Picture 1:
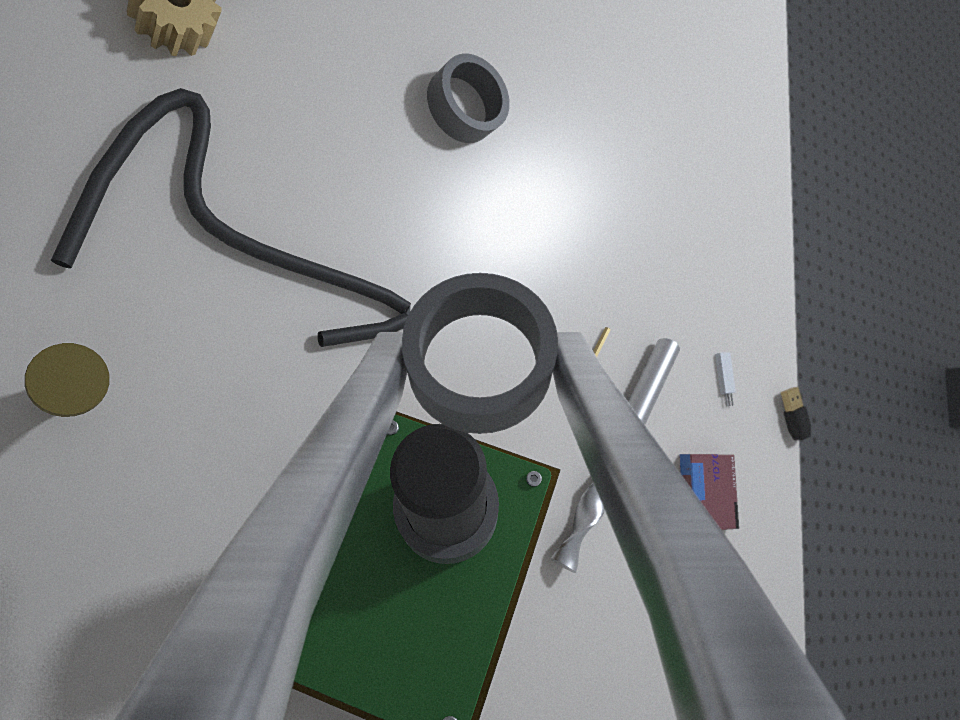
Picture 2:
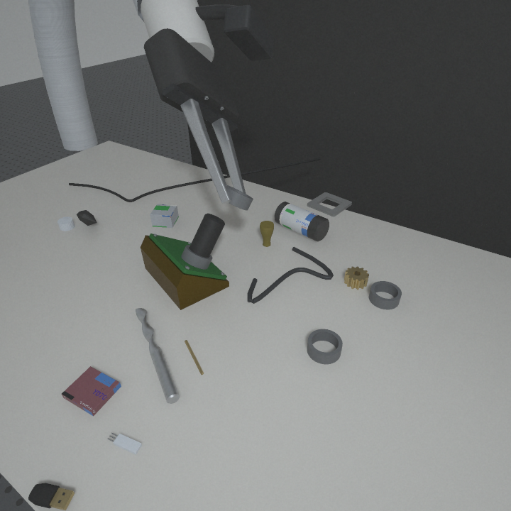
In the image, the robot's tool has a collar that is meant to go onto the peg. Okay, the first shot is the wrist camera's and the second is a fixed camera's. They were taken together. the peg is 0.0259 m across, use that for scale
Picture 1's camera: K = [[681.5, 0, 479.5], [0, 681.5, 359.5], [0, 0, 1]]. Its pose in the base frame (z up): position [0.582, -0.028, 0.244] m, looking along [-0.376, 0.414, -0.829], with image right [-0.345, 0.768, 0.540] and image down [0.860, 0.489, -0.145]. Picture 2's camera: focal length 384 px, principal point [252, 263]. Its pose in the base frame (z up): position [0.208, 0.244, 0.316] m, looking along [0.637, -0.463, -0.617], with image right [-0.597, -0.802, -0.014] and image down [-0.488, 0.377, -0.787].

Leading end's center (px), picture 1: [479, 364]
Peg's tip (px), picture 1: [437, 468]
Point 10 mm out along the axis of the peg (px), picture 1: [435, 457]
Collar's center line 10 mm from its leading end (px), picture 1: [479, 347]
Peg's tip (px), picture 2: [215, 217]
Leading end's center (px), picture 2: [233, 203]
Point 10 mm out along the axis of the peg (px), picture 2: [219, 210]
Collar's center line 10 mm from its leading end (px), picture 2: [237, 195]
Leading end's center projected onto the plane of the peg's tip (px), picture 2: [223, 224]
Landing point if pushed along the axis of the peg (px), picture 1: [479, 402]

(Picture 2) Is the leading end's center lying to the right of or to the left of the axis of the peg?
Right

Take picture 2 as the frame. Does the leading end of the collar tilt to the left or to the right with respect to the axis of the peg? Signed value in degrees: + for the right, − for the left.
0

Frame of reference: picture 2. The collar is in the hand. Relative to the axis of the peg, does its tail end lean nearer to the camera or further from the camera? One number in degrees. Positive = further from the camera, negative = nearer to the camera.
0

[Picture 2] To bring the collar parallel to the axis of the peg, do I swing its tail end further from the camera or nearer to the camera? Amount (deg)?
0°

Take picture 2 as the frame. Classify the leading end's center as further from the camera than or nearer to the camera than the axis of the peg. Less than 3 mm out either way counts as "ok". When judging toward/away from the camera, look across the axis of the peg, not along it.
Nearer

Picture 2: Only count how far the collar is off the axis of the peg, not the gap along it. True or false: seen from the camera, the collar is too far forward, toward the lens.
True
